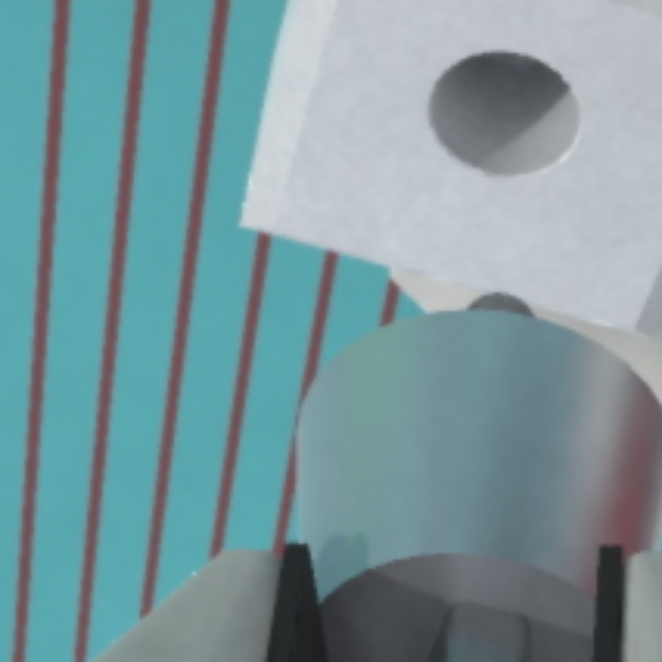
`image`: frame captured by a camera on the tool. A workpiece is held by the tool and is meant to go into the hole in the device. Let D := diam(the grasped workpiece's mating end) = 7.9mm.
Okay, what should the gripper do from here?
Shift the workpiece 0.8 mm left and 4.4 mm towards the camera. Then slide it straight in.
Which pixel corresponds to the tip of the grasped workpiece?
[500, 317]
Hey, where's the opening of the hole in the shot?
[505, 116]
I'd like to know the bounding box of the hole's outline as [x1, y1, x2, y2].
[430, 53, 579, 176]
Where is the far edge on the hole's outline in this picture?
[499, 176]
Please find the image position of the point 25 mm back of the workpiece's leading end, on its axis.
[470, 634]
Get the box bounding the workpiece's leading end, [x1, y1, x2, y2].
[467, 292, 532, 342]
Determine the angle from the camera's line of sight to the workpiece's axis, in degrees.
41°
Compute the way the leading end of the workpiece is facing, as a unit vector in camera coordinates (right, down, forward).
[-0.01, -0.76, 0.65]
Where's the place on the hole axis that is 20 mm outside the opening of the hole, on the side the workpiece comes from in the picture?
[483, 336]
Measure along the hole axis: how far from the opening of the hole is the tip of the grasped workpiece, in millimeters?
13.2 mm
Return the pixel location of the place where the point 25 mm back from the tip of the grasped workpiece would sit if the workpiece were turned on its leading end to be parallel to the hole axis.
[470, 634]
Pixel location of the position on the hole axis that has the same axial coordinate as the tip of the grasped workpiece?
[491, 257]
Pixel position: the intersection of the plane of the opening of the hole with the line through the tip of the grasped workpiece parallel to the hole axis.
[513, 177]
